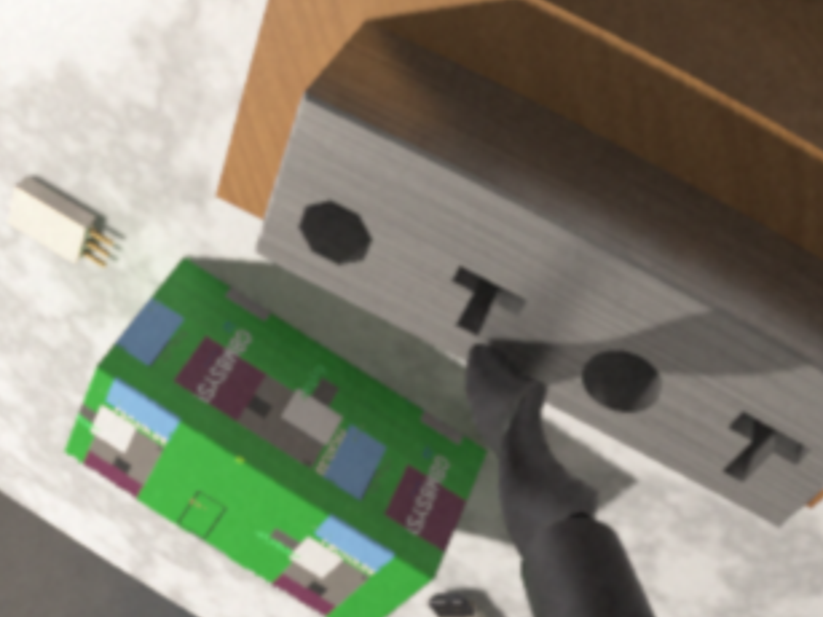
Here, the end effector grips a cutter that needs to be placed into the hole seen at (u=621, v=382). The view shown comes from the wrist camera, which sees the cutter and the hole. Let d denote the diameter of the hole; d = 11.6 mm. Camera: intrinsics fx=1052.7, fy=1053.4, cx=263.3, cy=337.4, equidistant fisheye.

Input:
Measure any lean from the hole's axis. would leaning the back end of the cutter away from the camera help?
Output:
yes

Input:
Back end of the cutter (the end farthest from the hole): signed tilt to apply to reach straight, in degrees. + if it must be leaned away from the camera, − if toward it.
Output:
25°

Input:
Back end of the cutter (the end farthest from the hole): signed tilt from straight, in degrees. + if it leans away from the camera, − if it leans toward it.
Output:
-25°

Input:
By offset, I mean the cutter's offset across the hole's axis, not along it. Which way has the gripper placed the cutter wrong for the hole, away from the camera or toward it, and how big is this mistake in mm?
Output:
Away from the camera, 4.4 mm.

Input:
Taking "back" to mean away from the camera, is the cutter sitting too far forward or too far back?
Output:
too far back

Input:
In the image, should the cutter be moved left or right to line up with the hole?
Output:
Right

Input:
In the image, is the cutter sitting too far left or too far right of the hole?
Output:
Left

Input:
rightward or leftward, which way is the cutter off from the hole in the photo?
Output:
leftward

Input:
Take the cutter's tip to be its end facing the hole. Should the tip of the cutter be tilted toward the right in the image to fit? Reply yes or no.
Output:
yes
